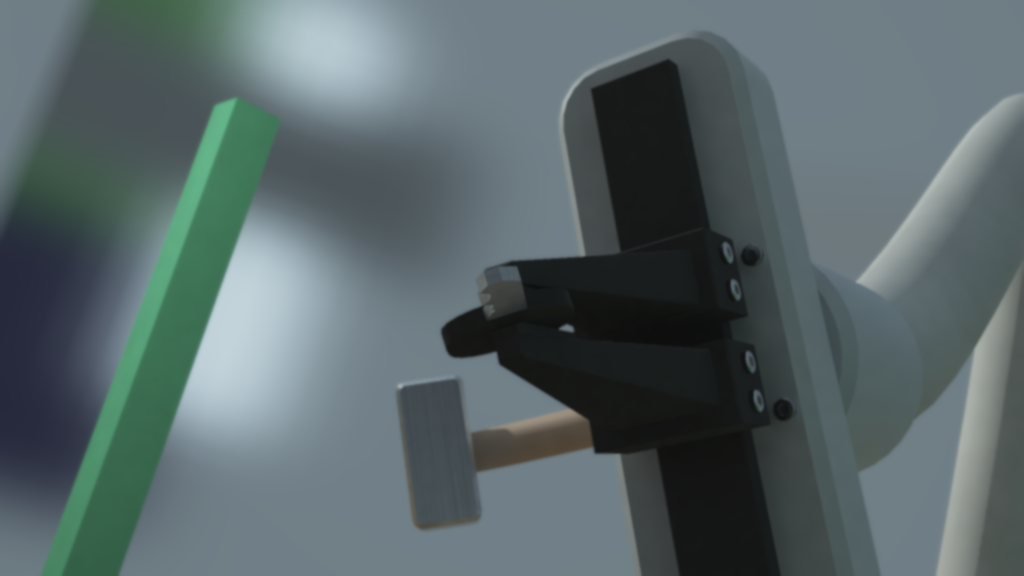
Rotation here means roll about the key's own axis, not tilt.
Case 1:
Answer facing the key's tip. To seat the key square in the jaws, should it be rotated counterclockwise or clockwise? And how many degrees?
Clockwise, 9°
